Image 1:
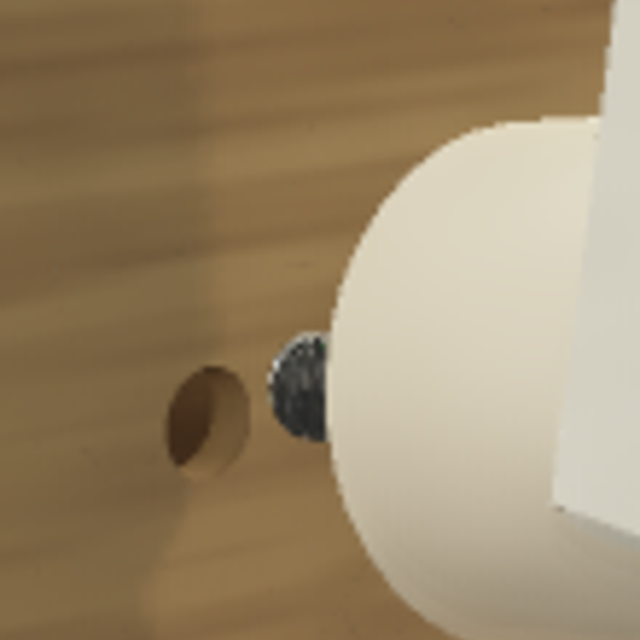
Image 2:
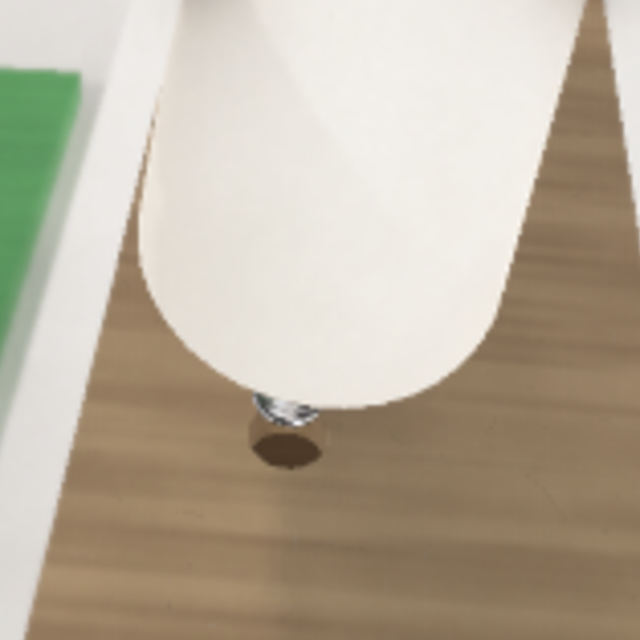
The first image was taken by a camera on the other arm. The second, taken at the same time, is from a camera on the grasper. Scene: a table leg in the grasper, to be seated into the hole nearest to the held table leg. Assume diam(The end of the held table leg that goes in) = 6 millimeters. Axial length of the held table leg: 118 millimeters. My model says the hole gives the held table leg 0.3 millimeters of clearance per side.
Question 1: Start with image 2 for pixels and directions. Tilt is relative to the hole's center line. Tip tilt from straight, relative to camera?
9° away from the camera.
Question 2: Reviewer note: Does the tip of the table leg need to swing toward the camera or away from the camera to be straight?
The tip needs to swing 9° toward the camera.
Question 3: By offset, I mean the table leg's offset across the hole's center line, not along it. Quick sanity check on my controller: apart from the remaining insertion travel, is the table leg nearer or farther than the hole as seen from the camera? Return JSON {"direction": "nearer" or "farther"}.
{"direction": "nearer"}
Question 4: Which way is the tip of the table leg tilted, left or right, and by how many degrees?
Left, 5 degrees
